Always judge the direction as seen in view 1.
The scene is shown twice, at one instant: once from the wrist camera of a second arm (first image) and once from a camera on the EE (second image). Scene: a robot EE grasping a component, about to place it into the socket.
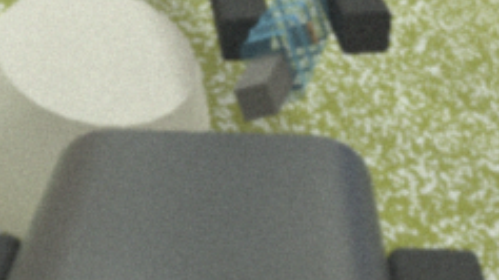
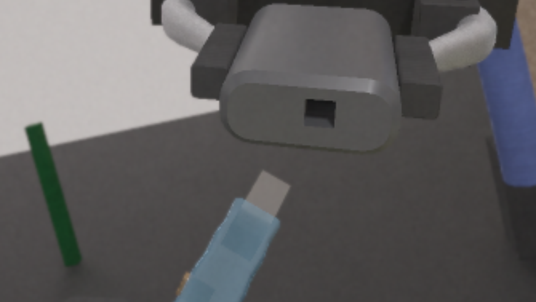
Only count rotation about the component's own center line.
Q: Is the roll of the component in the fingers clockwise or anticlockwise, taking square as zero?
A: anticlockwise

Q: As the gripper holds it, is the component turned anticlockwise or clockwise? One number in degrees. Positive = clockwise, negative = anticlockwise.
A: -19
